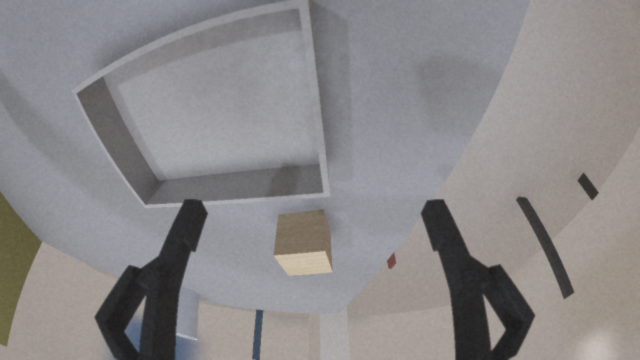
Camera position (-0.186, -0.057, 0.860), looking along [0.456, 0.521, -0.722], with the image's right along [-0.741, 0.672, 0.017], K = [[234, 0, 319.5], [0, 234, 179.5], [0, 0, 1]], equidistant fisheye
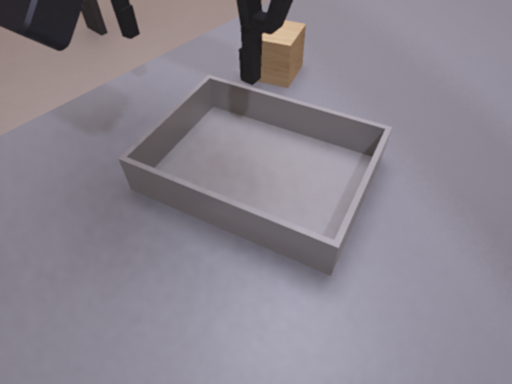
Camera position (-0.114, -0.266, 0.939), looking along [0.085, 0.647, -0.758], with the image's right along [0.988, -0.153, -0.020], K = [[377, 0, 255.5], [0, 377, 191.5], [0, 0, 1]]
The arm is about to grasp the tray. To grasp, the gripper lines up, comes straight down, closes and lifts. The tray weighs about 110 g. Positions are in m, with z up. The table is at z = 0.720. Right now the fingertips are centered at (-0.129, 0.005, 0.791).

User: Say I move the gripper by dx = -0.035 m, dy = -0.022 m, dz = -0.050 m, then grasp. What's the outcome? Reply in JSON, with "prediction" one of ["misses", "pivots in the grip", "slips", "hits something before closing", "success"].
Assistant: {"prediction": "success"}
